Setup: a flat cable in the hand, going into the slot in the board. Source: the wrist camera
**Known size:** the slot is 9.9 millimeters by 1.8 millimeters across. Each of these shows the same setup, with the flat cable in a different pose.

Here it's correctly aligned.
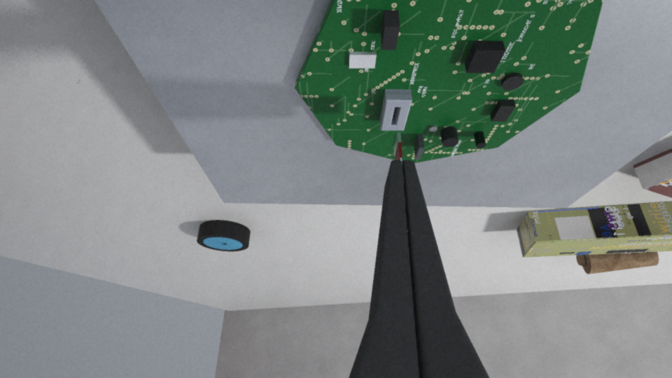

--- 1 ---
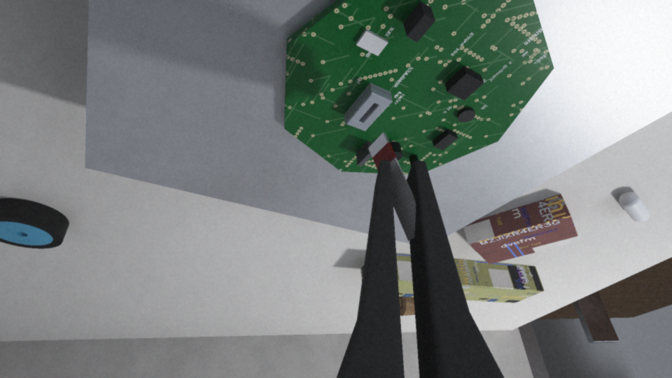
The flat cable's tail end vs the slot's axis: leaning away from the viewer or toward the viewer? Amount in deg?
Away, 13°
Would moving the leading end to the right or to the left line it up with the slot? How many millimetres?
Left, 1.5 mm
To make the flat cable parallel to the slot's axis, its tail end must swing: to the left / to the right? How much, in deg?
Left, 14°
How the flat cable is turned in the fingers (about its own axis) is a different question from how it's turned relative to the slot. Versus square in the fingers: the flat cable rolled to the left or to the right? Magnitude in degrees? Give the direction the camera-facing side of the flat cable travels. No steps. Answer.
Right, 30°
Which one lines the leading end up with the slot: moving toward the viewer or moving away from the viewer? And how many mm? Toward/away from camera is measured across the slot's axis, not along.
Toward, 1.4 mm
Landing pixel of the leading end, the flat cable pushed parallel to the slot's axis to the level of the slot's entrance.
(372, 115)

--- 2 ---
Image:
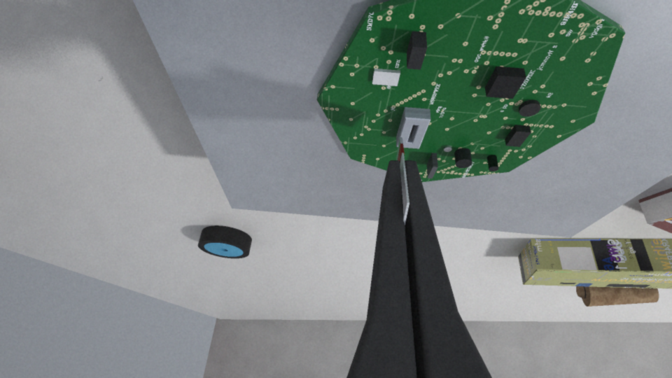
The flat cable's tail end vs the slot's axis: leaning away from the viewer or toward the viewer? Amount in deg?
Toward, 21°
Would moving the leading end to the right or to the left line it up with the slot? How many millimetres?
Right, 4.8 mm
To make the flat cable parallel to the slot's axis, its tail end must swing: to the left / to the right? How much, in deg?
Left, 3°
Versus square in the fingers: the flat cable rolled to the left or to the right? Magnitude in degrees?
Right, 2°
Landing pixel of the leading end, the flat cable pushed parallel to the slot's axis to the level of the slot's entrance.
(399, 133)

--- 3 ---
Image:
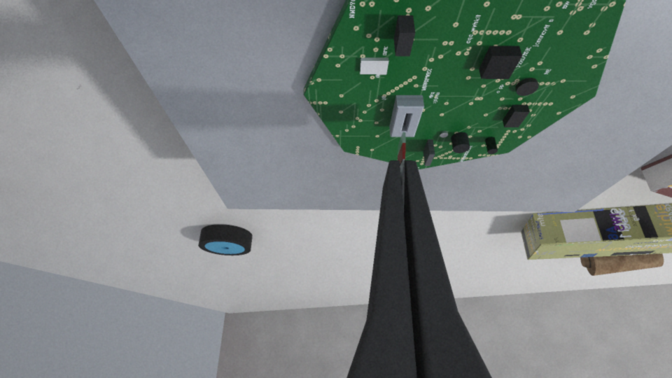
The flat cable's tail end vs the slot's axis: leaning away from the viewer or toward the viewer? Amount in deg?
Away, 4°
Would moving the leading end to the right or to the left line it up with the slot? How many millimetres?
Right, 2.0 mm
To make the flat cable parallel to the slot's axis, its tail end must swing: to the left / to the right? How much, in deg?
Right, 5°
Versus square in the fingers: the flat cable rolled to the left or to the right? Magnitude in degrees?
Right, 1°
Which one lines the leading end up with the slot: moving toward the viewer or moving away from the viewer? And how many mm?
Toward, 0.1 mm
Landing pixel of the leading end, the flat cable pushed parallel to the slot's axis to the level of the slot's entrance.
(400, 124)

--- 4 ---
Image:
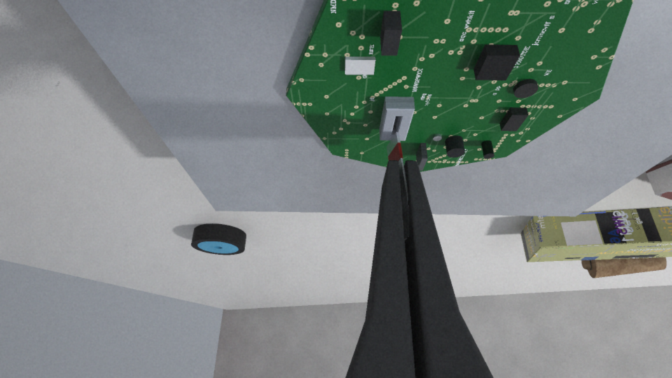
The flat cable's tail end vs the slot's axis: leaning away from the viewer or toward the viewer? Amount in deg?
Away, 1°
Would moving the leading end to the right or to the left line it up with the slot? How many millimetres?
Right, 1.5 mm
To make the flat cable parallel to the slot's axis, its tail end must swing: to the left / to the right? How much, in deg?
Left, 4°
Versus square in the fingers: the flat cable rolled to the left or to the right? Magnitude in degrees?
Right, 13°
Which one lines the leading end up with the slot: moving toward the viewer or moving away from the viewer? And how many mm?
Toward, 7.1 mm
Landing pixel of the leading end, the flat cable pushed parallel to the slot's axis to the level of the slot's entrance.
(392, 139)

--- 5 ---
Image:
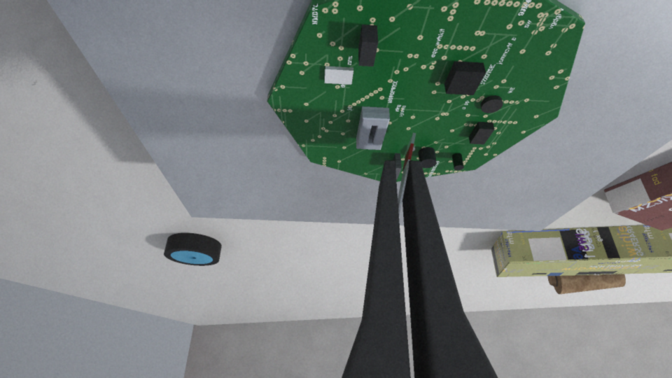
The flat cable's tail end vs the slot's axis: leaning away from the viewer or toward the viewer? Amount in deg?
Away, 5°
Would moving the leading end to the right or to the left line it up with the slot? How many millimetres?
Left, 13.0 mm
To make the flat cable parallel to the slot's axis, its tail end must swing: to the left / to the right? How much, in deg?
Right, 14°
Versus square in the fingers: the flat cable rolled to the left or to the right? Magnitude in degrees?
Right, 1°
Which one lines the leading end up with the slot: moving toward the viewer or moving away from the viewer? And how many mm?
Toward, 3.0 mm
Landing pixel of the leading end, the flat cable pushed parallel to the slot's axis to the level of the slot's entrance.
(411, 136)

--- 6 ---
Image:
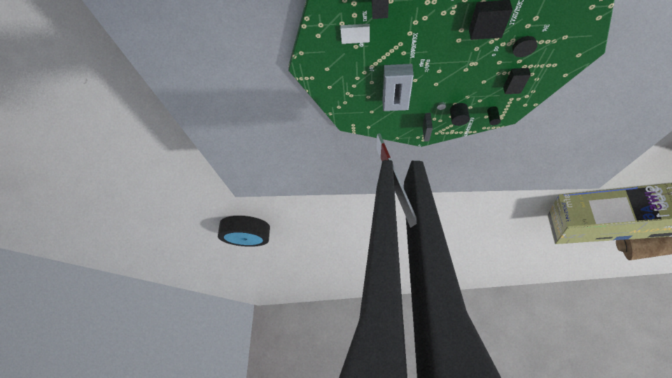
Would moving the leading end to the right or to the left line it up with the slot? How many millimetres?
Right, 7.2 mm
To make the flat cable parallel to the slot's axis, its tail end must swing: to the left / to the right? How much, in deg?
Left, 18°
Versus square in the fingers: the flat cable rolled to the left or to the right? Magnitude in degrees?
Left, 4°
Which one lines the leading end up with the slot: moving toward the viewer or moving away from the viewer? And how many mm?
Toward, 9.3 mm
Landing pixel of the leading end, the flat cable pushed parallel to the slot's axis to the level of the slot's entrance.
(377, 114)

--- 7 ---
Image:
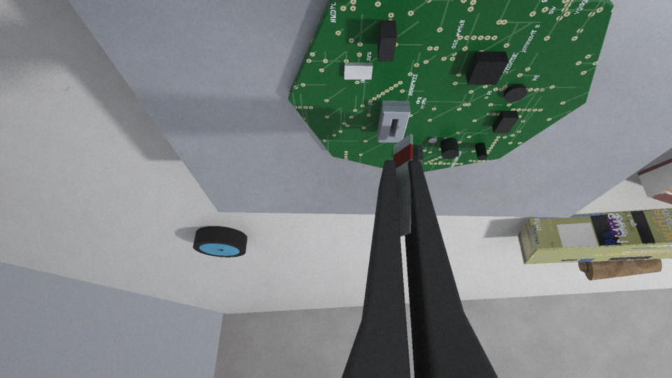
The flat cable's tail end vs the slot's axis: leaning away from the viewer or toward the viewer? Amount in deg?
Toward, 1°
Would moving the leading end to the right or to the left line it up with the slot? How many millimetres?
Left, 3.0 mm
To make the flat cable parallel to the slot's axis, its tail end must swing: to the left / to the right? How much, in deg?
Right, 5°
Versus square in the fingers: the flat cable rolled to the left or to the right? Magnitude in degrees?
Right, 30°
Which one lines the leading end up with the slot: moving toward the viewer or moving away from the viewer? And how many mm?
Toward, 3.1 mm
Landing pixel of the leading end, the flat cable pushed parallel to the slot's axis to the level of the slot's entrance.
(402, 133)
